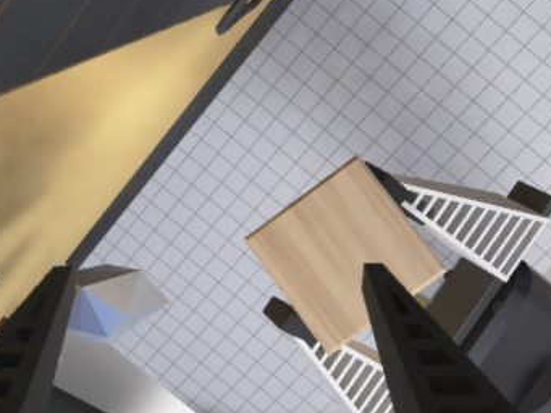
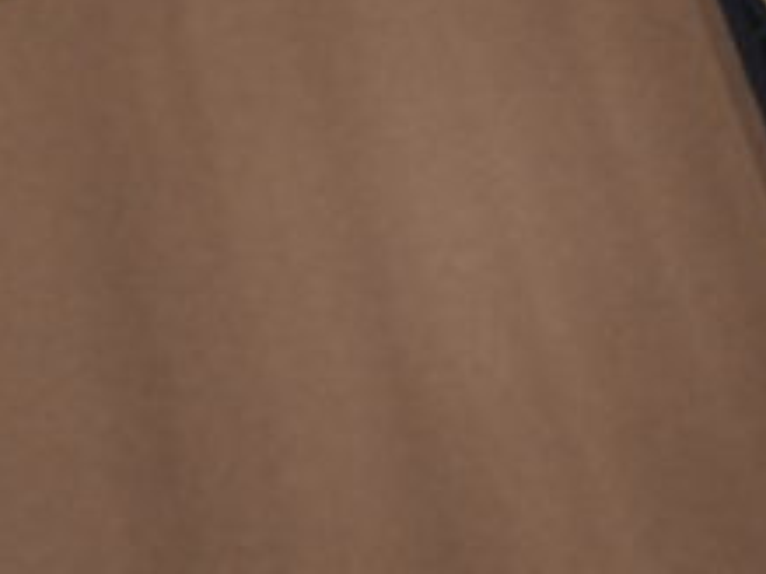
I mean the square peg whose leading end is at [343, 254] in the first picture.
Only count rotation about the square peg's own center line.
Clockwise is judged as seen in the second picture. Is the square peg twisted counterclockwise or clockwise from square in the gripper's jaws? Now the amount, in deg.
counterclockwise, 19°

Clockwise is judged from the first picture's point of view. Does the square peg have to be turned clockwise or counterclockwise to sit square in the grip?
counterclockwise

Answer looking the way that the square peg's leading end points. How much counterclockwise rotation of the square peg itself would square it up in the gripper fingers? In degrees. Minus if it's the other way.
-19

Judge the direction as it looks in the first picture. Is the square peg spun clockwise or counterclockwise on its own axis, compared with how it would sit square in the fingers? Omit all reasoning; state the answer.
clockwise
